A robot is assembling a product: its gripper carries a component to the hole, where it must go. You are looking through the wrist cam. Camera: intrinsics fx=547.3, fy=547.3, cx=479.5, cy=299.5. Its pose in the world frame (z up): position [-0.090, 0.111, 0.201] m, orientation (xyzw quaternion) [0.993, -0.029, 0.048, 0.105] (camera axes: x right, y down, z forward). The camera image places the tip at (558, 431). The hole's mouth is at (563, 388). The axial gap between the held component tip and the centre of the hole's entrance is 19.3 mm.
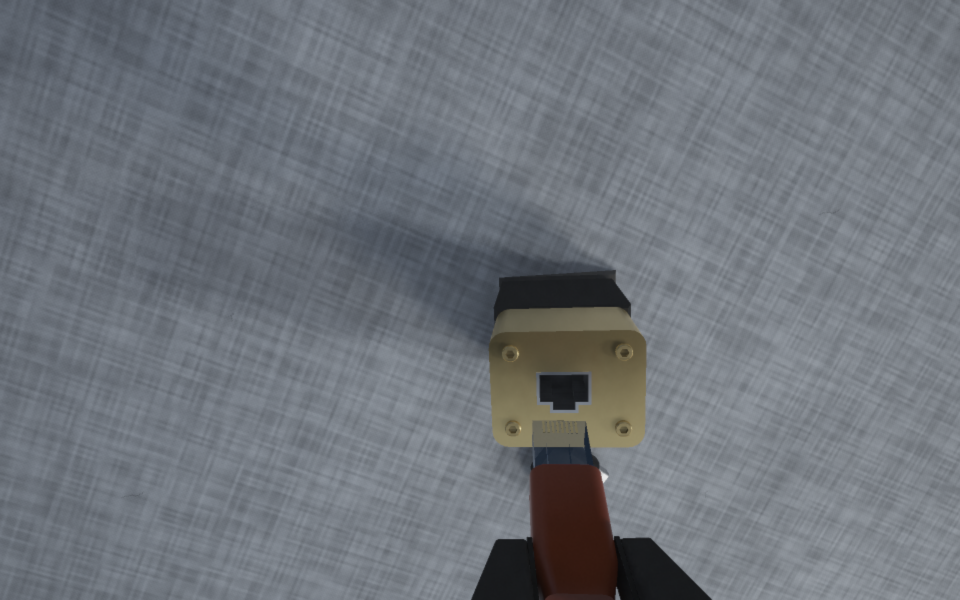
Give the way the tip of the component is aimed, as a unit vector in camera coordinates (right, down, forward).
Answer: [0.04, -0.51, 0.86]
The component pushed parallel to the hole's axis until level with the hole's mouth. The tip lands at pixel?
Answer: (555, 397)
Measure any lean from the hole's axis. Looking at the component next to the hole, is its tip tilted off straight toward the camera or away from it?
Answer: Its tip is tilted off toward the camera.
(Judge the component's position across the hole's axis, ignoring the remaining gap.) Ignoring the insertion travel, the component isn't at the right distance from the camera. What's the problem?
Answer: It's too far from the camera.
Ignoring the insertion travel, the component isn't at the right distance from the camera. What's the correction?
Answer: Bring it closer to the camera.
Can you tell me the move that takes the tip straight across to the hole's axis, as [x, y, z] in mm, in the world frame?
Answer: [2.1, 2.4, 0.4]
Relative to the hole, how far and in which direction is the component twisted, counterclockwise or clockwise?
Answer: It's twisted 2° clockwise.
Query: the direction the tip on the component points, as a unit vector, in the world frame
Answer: [0.16, 0.31, -0.94]
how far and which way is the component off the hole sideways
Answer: 2 mm left
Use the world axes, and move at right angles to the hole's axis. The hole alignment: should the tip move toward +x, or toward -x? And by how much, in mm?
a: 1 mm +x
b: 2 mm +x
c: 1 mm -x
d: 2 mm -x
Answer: b
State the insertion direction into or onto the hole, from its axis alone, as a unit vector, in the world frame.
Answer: [0.20, 0.00, -0.98]
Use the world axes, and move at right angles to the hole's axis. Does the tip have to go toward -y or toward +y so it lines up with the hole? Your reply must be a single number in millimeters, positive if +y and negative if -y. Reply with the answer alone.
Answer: 2
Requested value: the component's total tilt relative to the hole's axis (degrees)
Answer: 18 degrees
